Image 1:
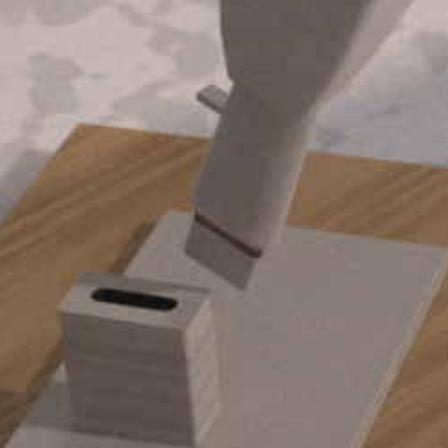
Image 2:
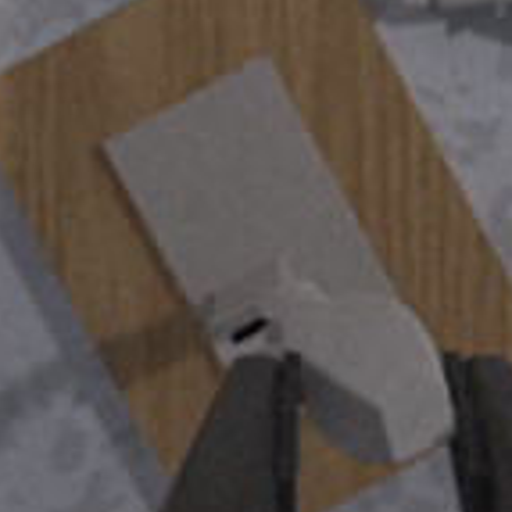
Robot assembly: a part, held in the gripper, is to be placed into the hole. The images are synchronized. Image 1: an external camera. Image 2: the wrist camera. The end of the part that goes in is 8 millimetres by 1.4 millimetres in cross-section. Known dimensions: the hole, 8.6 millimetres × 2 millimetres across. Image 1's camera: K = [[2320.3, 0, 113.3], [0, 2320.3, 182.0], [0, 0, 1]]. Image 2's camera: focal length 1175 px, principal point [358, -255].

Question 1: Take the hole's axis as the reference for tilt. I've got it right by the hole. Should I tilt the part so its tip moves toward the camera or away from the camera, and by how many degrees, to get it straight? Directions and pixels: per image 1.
Tip toward the camera, 7°

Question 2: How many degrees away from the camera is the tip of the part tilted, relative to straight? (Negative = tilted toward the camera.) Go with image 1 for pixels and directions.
7°

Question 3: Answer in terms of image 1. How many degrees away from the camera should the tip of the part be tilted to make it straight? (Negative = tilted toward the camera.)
-7°

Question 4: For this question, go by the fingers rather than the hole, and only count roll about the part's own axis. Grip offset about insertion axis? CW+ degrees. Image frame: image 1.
-17°

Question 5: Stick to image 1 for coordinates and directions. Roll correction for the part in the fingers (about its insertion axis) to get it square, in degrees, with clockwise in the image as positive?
17°

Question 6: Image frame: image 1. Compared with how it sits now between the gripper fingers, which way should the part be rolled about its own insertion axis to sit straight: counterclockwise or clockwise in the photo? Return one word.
clockwise

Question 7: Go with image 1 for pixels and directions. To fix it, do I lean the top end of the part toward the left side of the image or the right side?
Left side

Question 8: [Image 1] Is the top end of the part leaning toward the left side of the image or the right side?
Right side

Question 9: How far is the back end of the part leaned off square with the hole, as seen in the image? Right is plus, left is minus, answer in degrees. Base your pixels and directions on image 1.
19°

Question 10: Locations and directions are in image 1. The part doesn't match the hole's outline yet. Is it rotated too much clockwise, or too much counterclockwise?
It's rotated too much clockwise.

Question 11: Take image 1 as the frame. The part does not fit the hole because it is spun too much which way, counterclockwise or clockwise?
clockwise

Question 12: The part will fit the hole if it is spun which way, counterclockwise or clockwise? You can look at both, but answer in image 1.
counterclockwise

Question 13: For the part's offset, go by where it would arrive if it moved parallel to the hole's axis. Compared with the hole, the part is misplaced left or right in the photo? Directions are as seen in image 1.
Right

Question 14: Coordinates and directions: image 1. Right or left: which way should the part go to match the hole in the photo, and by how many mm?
Left, 8.3 mm

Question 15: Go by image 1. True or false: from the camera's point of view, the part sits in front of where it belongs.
False

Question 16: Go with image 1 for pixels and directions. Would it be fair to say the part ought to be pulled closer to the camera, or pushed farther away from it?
pulled
